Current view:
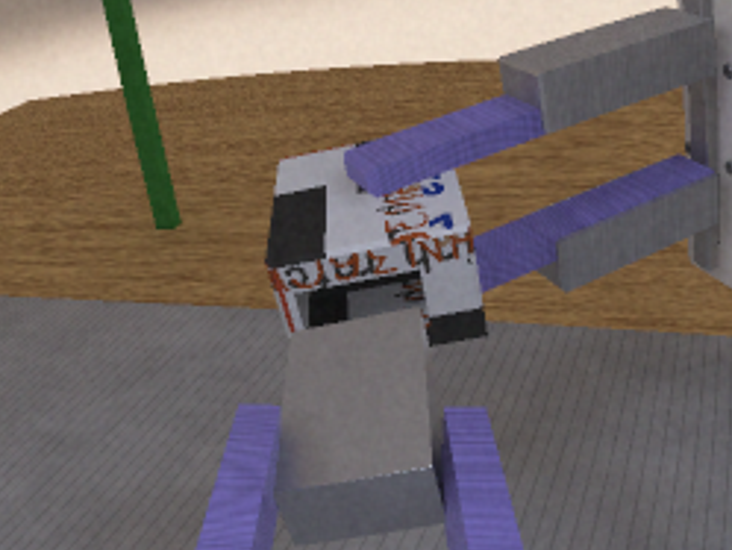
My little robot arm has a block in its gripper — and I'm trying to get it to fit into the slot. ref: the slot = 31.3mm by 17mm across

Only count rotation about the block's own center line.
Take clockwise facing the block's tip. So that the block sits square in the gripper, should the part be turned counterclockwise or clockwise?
Counterclockwise

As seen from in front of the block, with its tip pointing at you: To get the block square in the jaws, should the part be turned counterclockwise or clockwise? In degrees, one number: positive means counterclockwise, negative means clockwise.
+14

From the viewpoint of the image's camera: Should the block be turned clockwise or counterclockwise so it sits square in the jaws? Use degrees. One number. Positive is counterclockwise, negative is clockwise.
-14

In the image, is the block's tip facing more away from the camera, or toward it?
Away
